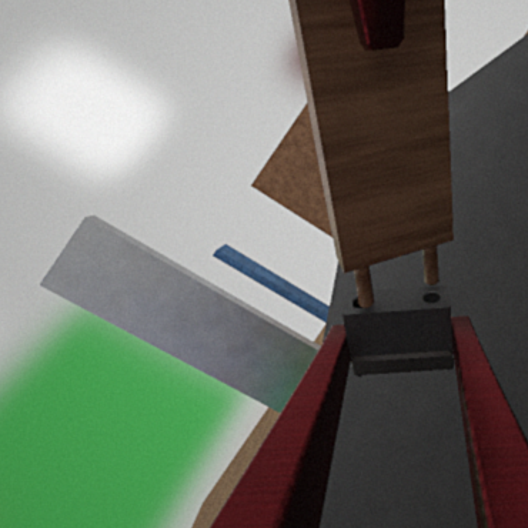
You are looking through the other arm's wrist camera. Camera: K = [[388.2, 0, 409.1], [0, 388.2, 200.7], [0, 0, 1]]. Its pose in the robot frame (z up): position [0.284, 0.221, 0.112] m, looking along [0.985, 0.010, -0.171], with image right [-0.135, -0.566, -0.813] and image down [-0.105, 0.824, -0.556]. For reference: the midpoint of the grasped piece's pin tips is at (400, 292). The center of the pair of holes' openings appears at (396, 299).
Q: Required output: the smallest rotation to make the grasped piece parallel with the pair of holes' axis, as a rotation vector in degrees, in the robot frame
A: [0, 0, 0]
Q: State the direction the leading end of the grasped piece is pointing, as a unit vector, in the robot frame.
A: [0.31, 0.71, -0.64]
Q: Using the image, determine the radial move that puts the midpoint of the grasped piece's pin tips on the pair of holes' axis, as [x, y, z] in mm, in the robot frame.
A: [-2.1, 1.5, 0.7]
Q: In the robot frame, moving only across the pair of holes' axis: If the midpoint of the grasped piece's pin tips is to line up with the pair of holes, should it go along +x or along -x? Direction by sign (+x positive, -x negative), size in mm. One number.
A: -2.1
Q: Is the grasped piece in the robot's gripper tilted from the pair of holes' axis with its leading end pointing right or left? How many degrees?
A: left, 0.5°
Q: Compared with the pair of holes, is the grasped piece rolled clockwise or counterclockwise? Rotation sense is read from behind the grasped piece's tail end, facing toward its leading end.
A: counterclockwise
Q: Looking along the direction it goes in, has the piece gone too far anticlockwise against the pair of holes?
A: Yes
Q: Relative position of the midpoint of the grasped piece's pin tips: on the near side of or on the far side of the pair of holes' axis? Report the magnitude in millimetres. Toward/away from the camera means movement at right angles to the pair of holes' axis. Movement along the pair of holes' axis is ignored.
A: far side, 2.3 mm
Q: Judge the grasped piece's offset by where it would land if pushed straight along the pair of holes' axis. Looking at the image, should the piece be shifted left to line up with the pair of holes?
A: Yes
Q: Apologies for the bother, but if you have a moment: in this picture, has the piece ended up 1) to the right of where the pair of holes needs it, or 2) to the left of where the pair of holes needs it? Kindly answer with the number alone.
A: 1
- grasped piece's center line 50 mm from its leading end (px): (380, 110)
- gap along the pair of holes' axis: 0.2 mm
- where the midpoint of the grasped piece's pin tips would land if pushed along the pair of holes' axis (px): (400, 293)
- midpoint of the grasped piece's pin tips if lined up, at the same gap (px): (396, 298)
